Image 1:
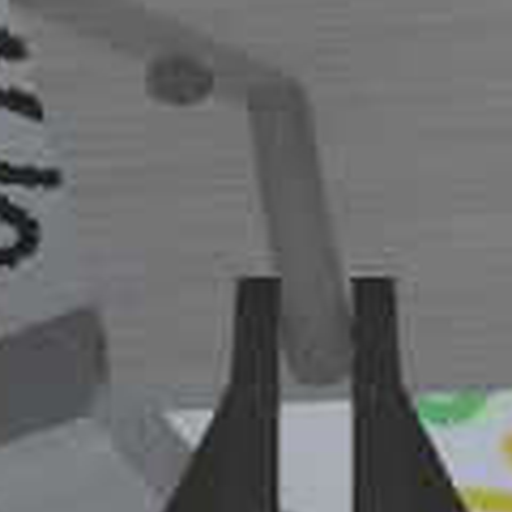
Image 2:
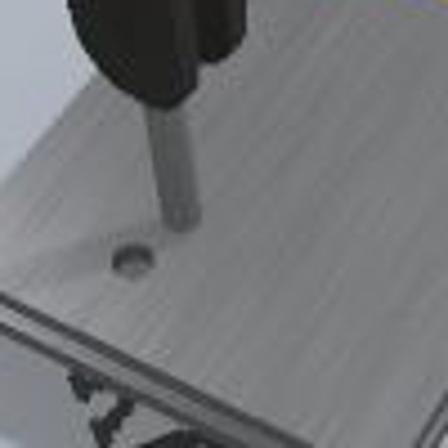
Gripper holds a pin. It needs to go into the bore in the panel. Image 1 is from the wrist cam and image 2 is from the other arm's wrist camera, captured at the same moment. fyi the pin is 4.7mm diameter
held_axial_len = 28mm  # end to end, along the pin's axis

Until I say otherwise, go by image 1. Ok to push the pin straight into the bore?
No. Swing the pin's back end 6° left and 7° farther from the camera, pivoting on its tip. Move the pin 0.76 cm left and 0.09 cm closer to the camera. Then push it straight in.
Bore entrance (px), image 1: [178, 81]
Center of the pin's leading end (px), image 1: [278, 105]
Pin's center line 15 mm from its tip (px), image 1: [300, 233]
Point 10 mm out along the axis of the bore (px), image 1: [173, 176]
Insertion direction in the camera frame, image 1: [0.00, -0.78, 0.63]
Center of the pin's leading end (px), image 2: [182, 218]
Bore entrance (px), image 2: [133, 261]
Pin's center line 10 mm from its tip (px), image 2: [171, 152]
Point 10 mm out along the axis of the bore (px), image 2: [122, 208]
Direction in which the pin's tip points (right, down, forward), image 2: [0.01, 0.62, 0.78]
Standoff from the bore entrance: 0.12 cm
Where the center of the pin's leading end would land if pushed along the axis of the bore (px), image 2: [183, 224]
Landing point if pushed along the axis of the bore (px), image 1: [278, 94]
